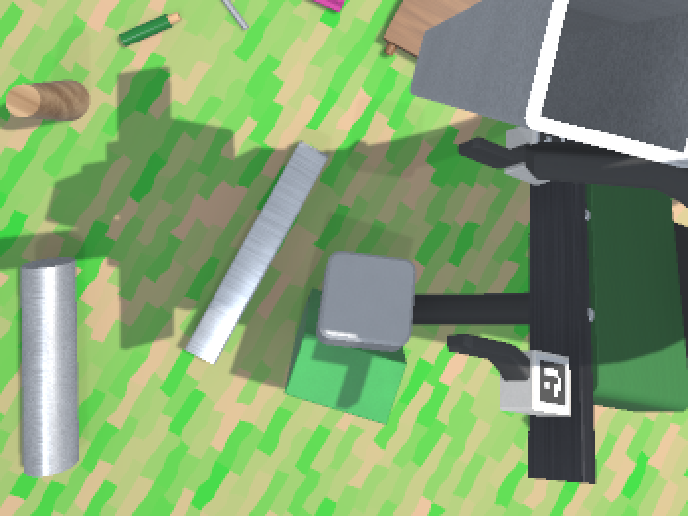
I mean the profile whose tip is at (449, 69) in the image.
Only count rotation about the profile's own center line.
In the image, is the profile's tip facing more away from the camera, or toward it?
away
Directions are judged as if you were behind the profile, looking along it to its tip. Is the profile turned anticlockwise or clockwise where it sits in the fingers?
clockwise
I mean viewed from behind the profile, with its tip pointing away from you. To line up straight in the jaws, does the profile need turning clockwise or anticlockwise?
anticlockwise
